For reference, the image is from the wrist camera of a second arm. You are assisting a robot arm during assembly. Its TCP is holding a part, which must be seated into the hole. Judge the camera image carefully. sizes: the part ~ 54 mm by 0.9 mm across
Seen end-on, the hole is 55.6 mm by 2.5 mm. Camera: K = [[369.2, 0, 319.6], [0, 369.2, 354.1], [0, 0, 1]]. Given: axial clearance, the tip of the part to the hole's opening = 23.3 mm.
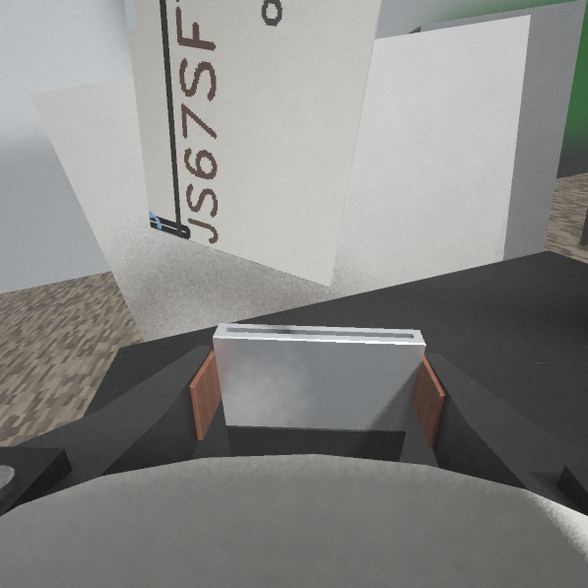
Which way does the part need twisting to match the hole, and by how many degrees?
Counterclockwise, 24°
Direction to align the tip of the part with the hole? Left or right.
Right
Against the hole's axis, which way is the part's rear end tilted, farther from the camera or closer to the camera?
Closer
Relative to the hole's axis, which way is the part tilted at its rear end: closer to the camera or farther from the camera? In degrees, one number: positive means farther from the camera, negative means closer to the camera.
-2
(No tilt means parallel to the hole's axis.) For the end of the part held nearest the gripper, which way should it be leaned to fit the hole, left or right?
left
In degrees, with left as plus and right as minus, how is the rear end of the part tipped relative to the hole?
-7°
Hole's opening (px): (319, 332)
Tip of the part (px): (234, 255)
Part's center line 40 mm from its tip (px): (236, 56)
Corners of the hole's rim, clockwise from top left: (226, 327), (412, 333), (414, 338), (224, 331)
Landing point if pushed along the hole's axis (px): (242, 333)
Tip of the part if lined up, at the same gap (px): (322, 255)
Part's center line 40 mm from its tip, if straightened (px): (213, 54)
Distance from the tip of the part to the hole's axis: 23 mm
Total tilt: 7 deg
